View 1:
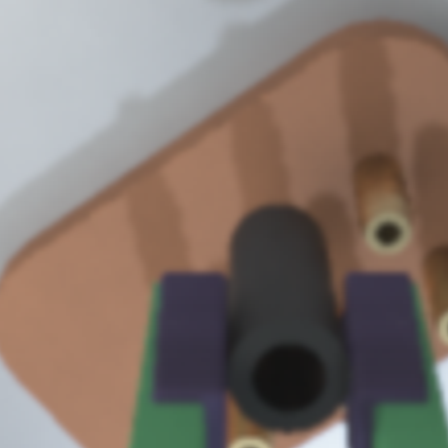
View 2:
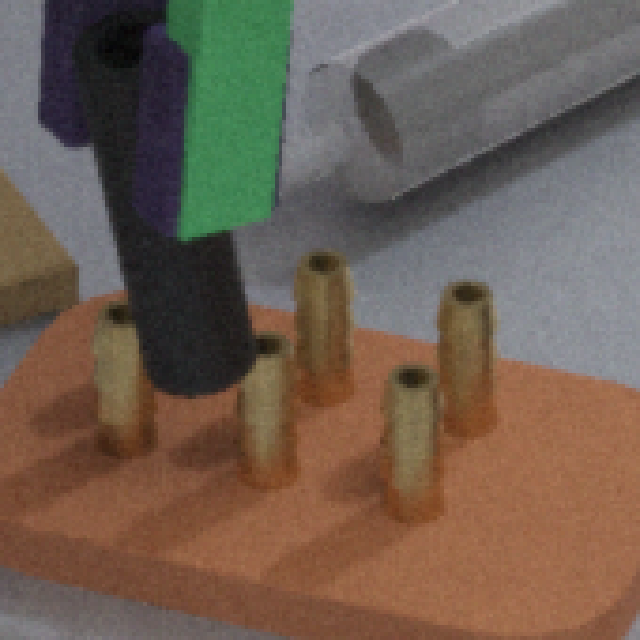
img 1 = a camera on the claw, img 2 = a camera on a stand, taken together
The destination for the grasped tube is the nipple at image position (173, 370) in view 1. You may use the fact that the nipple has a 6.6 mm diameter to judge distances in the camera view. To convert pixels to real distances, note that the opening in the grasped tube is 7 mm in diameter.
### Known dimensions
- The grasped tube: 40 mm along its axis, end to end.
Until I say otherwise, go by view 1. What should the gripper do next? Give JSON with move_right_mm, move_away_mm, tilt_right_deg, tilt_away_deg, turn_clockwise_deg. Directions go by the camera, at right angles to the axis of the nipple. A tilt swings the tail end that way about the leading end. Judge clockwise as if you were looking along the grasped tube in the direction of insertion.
{"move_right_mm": -12.0, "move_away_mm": 17.2, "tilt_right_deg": 0, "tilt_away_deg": 10, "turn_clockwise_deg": 0}
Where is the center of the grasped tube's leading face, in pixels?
(277,249)
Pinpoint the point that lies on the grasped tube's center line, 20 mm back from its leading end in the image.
(282,307)
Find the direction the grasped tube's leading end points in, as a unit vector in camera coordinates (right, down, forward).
[0.00, -0.34, 0.94]
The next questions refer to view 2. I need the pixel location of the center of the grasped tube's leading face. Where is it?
(201,361)
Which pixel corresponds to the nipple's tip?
(413,377)
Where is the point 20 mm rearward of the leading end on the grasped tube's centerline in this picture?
(166,205)
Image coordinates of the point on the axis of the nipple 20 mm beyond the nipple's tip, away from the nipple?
(413,208)
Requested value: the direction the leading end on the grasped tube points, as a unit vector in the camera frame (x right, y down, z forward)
[0.17, 0.82, 0.55]
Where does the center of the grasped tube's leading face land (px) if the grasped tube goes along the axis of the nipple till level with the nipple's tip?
(201,371)
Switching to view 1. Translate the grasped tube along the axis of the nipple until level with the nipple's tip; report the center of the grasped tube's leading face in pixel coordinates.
(277,245)
